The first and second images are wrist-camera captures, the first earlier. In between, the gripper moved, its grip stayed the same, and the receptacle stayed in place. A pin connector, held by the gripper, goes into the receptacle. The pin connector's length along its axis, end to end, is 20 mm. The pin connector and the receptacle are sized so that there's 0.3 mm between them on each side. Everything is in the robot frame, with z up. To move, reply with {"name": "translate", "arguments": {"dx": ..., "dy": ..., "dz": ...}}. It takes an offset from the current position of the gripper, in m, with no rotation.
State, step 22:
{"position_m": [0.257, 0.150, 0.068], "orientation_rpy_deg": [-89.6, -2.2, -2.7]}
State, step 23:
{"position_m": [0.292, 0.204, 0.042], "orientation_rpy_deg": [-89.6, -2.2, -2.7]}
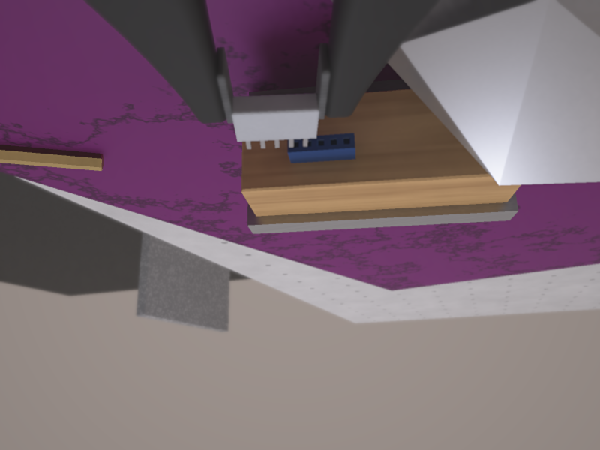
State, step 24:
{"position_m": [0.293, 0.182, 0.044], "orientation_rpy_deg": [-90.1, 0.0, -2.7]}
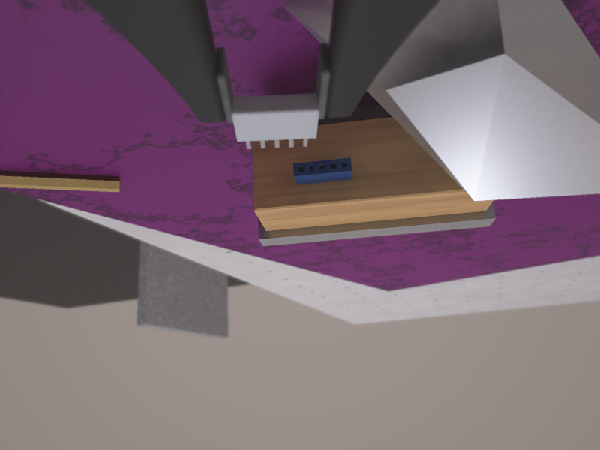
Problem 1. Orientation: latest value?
[-90.1, 0.0, -2.7]
